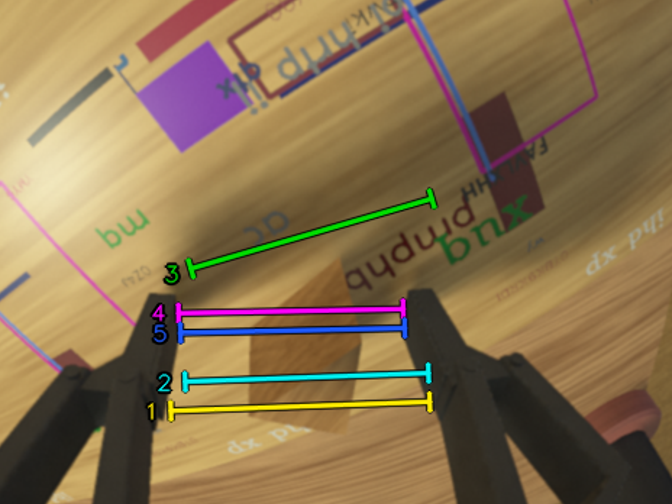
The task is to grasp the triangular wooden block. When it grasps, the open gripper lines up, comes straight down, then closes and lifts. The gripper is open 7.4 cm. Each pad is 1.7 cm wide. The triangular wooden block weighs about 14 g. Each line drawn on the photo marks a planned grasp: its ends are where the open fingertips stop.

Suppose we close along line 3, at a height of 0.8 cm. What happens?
The fingers miss it, and close on air.
